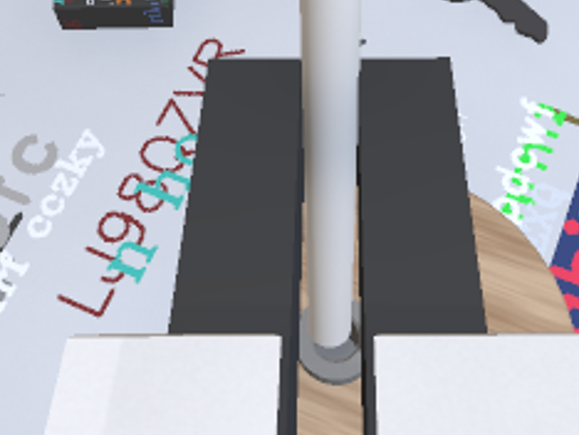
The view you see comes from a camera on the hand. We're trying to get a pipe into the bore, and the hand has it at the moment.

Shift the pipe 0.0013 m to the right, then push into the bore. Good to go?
Not yet. Swing the pipe's tail end 16° toward the bottom of the picture, pivoting on its bottom. Then make that move, and slide it straight in.
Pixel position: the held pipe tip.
(329, 327)
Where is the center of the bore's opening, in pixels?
(336, 336)
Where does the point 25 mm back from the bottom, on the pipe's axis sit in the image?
(329, 255)
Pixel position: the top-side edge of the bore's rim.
(336, 313)
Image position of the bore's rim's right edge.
(358, 336)
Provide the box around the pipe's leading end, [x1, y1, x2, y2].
[308, 309, 351, 347]
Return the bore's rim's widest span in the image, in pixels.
45
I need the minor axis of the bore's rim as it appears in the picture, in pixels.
45
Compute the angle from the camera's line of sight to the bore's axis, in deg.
14
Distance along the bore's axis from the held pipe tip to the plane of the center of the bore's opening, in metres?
Hard to tell when looking along the axis: about 0.0000 to 0.0180 m. A look from the side would settle it.
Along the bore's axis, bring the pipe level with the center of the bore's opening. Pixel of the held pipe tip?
(330, 337)
